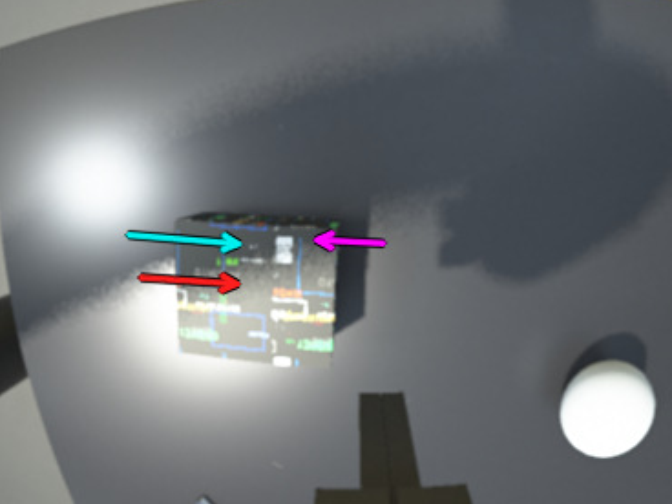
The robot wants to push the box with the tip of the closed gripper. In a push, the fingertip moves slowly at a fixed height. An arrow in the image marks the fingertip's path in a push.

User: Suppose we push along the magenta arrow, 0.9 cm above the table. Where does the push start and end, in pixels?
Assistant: From (382, 243) to (317, 240)

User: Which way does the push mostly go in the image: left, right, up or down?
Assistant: left

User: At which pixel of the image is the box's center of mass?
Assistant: (261, 284)

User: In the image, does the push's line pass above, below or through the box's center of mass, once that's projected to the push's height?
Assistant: Above it

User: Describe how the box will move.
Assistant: It slides, and turns counterclockwise by about 10° (seen from above).
